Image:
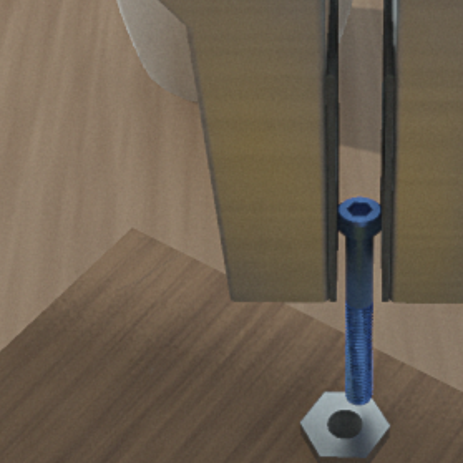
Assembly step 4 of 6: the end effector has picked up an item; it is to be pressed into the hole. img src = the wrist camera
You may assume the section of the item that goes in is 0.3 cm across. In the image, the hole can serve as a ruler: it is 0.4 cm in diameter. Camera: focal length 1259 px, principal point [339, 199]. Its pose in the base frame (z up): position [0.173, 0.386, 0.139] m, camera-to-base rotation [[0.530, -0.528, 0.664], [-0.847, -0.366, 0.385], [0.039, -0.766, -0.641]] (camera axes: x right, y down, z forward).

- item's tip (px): [358, 396]
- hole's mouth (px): [344, 424]
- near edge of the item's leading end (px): [358, 406]
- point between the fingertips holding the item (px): [359, 246]
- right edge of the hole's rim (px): [362, 424]
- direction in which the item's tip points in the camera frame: [0.01, 0.80, 0.61]
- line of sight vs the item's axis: 44°
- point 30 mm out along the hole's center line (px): [342, 237]
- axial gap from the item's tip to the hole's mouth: 2.5 mm
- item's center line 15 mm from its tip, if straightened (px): [358, 308]
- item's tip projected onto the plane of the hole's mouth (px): [358, 410]
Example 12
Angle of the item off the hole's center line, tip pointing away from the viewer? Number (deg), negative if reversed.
-7
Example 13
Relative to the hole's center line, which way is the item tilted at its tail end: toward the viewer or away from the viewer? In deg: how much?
away, 7°
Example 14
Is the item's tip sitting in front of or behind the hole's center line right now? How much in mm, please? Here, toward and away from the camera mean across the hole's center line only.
behind, 1.9 mm
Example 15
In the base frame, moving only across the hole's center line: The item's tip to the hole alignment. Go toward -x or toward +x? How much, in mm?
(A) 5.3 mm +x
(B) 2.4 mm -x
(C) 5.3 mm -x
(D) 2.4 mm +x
B
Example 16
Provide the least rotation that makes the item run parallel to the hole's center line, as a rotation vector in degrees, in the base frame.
[3, -6, 0]
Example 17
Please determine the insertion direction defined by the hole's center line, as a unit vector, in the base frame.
[0.09, 0.00, -1.00]
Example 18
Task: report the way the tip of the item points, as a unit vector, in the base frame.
[-0.01, -0.06, -1.00]
